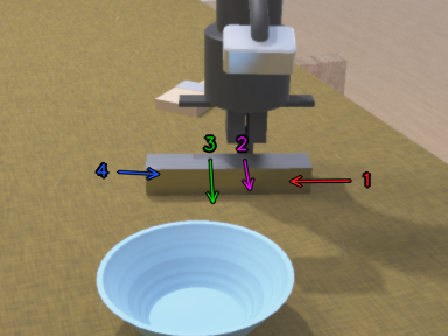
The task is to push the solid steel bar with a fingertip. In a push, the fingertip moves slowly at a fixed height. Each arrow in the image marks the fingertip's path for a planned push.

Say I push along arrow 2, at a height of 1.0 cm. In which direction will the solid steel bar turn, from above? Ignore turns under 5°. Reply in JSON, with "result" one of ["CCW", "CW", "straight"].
{"result": "CW"}

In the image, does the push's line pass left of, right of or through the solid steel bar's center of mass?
Right of it

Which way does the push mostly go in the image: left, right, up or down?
down
